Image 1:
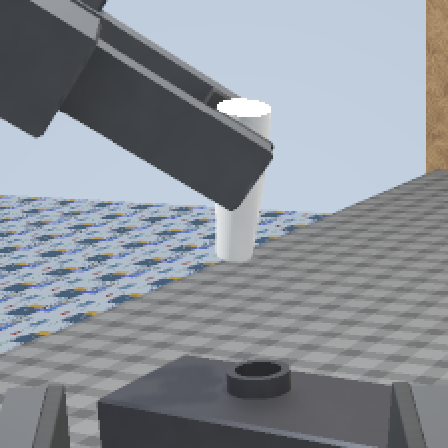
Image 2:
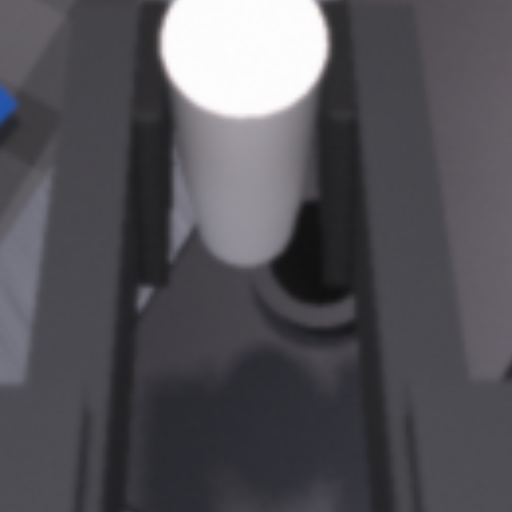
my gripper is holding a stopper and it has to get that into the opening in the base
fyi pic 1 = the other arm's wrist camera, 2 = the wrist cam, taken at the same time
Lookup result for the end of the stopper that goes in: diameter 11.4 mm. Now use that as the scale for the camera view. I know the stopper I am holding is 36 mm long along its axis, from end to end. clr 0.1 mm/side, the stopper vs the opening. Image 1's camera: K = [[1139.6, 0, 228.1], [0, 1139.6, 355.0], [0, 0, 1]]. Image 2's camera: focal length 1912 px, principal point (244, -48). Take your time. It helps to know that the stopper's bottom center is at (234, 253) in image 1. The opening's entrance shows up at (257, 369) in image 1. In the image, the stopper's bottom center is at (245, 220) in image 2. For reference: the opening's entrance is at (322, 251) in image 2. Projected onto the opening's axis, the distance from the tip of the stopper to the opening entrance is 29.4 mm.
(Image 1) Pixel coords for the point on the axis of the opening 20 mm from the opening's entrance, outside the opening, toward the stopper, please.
(253, 291)

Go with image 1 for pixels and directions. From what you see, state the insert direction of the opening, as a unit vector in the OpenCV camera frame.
[0.06, 0.95, 0.31]

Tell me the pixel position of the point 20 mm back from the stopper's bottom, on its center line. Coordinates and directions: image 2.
(245, 131)

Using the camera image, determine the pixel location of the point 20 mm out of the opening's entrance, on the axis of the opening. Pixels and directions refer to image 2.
(279, 201)

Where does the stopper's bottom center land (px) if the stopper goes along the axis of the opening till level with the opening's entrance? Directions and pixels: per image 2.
(313, 291)

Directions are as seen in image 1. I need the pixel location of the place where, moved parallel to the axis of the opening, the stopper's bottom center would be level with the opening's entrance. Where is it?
(240, 369)

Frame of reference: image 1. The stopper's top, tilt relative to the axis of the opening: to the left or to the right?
right

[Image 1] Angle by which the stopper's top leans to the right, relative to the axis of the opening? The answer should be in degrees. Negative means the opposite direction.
7

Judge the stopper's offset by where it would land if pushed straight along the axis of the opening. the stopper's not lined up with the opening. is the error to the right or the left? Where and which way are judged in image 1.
to the left

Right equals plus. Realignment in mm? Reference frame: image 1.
4.2 mm

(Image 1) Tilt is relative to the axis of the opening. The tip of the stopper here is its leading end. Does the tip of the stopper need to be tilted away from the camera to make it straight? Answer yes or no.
no

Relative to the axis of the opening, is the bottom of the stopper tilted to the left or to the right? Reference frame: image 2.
left

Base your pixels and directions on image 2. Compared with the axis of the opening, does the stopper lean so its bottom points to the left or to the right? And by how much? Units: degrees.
14 degrees left
